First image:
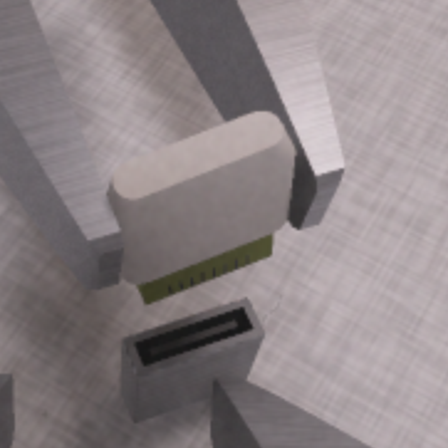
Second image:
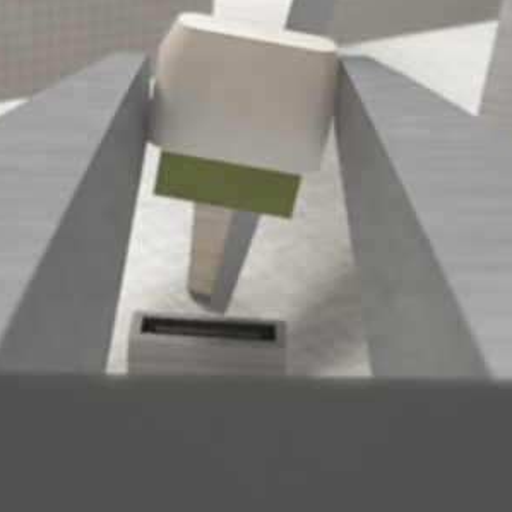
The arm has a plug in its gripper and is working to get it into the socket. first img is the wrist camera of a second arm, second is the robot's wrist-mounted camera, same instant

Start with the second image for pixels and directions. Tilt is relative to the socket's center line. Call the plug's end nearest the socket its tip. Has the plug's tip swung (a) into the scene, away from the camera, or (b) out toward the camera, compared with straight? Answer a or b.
a

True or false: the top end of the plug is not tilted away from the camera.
True

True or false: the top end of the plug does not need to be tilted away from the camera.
False

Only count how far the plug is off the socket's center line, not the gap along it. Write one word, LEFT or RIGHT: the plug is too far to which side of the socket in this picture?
RIGHT

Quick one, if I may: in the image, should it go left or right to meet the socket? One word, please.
left

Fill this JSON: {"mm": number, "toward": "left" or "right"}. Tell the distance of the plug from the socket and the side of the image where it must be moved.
{"mm": 0.9, "toward": "left"}

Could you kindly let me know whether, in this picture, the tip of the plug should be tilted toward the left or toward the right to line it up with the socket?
The tip should be tilted toward the right.
